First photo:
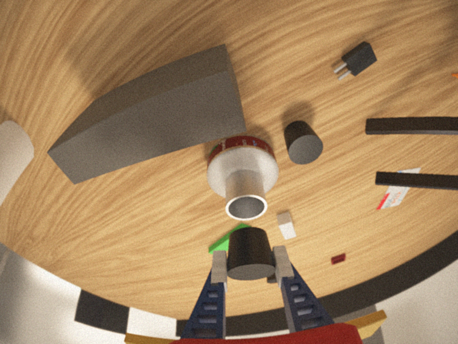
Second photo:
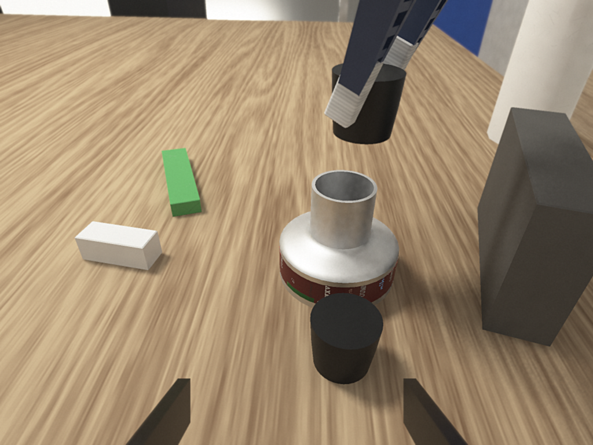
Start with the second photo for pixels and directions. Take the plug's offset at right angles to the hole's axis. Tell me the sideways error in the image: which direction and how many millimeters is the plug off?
Right, 5.5 mm
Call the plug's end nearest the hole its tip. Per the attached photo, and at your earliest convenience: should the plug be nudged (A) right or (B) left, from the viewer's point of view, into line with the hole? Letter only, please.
B
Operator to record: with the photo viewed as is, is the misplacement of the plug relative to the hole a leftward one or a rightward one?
Rightward
